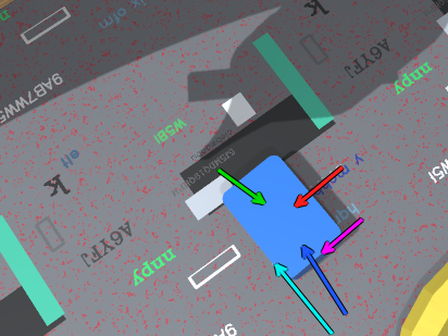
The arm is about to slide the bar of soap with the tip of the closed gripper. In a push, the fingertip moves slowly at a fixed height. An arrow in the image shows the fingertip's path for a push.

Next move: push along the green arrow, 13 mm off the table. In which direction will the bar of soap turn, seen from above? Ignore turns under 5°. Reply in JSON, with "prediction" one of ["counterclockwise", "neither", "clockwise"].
{"prediction": "neither"}
